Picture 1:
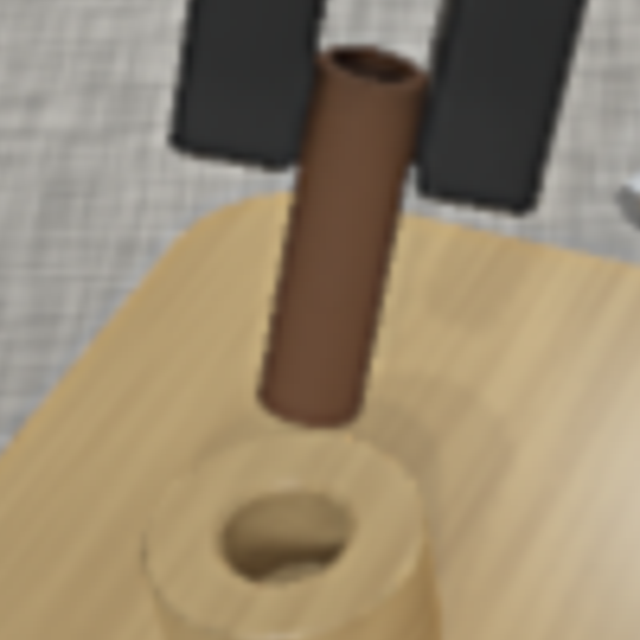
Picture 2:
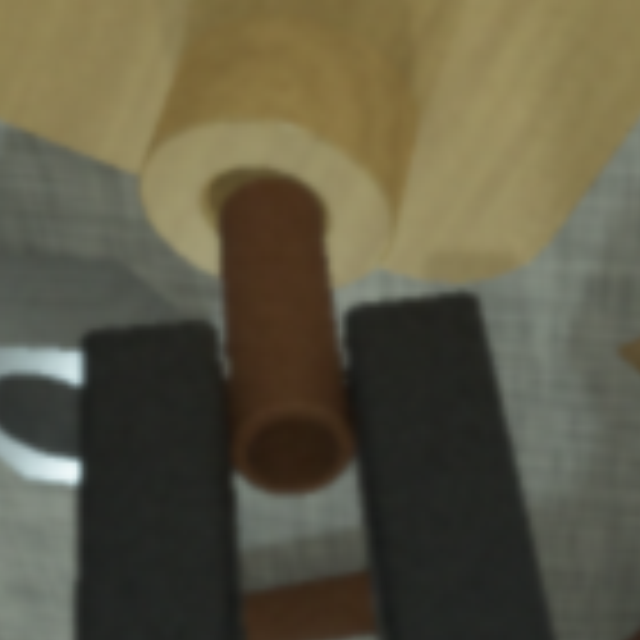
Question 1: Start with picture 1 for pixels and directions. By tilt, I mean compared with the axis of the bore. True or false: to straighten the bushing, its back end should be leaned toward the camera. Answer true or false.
true
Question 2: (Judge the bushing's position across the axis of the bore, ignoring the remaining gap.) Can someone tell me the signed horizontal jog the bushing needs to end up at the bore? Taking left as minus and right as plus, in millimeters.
-4.3 mm
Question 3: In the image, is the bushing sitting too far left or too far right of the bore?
Right
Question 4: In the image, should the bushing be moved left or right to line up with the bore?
Left
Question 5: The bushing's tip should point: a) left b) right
b
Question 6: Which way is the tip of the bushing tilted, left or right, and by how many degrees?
Left, 19.0 degrees
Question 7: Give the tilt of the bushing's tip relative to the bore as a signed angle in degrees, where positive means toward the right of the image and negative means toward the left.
-19.0°
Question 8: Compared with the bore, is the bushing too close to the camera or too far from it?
Too far
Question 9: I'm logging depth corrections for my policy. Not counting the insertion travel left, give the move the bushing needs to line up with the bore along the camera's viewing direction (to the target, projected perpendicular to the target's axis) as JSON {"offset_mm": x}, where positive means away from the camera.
{"offset_mm": -6.9}
